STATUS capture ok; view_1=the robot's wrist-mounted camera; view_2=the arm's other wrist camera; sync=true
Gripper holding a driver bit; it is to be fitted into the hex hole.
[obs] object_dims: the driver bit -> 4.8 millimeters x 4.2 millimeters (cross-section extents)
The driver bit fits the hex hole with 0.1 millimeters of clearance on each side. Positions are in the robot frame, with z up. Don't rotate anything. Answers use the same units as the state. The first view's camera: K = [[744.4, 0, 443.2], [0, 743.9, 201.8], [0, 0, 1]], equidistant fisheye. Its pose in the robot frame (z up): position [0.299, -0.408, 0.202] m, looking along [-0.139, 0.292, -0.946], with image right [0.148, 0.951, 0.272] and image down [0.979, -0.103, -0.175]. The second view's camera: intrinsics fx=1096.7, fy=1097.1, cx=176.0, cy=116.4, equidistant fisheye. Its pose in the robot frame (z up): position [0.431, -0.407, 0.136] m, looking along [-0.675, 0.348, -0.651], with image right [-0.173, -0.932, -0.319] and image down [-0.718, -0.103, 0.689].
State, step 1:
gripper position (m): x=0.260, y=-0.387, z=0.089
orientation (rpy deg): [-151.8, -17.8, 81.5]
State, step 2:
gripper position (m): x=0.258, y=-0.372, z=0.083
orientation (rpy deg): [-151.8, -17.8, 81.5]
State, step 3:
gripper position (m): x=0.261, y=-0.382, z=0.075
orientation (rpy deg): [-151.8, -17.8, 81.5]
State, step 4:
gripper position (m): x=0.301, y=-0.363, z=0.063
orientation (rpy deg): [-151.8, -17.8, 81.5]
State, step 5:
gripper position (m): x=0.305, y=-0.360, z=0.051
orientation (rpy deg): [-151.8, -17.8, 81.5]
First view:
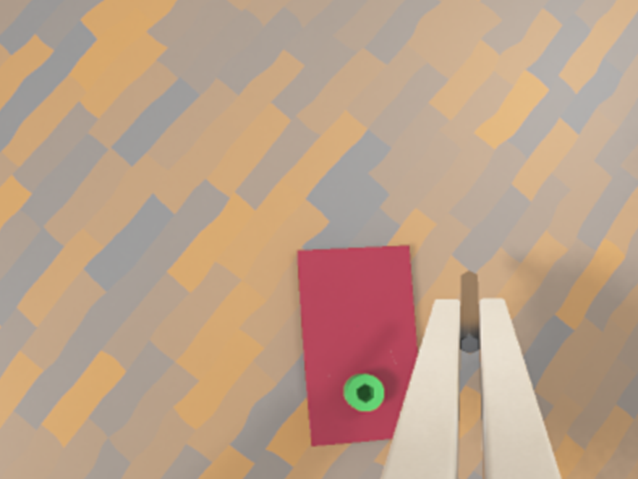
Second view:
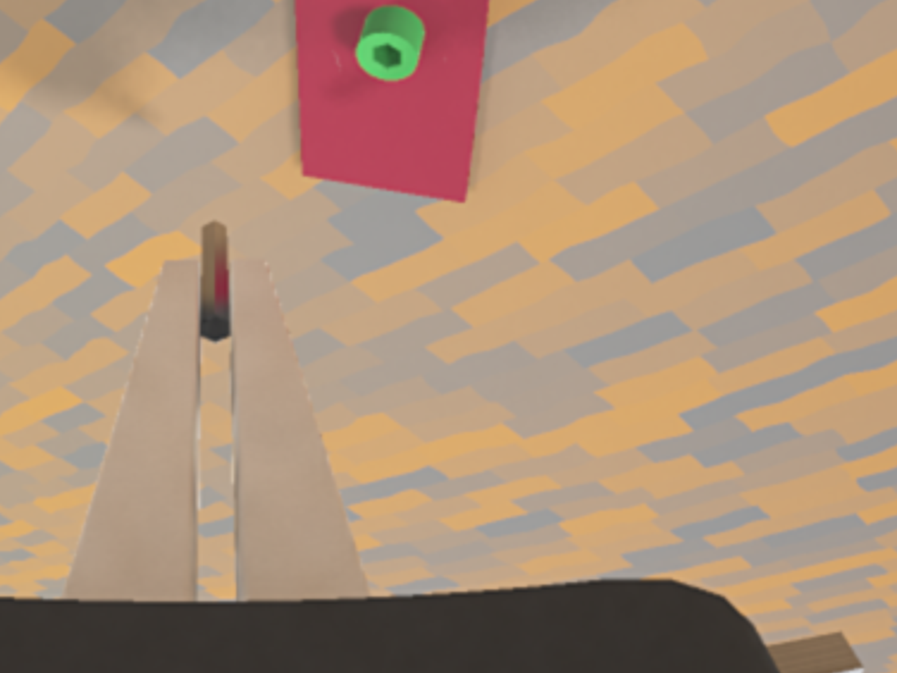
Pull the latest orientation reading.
[-151.8, -17.8, 81.5]

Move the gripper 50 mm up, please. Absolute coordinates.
x=0.305, y=-0.360, z=0.101

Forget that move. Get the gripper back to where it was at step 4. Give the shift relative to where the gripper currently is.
x=-0.004, y=-0.003, z=0.012

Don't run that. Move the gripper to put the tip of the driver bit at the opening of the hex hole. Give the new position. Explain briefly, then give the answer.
Now at x=0.305, y=-0.360, z=0.051
Move by x=0.025, y=-0.026, z=-0.019
x: 0.305 + 0.025 = 0.330
y: -0.360 - 0.026 = -0.386
z: 0.051 - 0.019 = 0.032
=> x=0.330, y=-0.386, z=0.032
